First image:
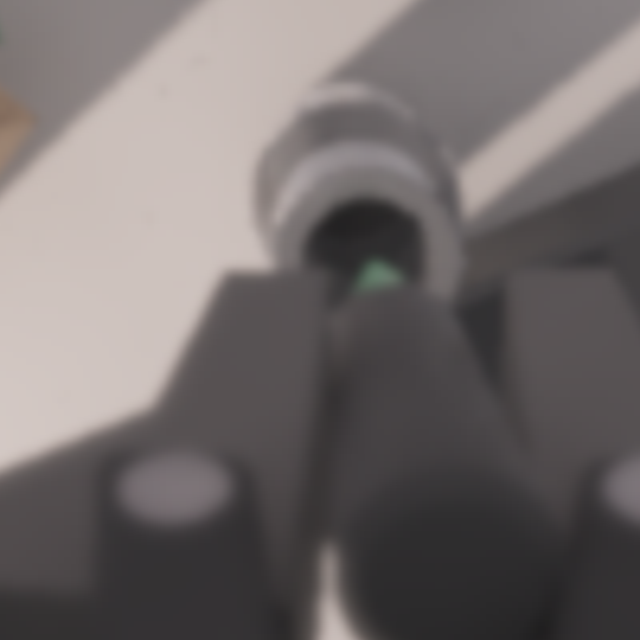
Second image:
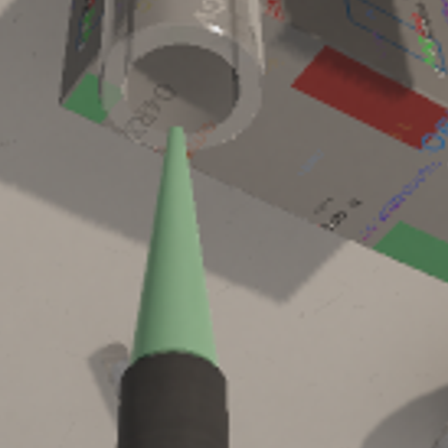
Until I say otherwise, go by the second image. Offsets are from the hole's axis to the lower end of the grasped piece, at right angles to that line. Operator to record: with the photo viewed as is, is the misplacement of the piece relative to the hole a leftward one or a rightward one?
Leftward

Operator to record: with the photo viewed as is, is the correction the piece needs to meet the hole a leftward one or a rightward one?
Rightward
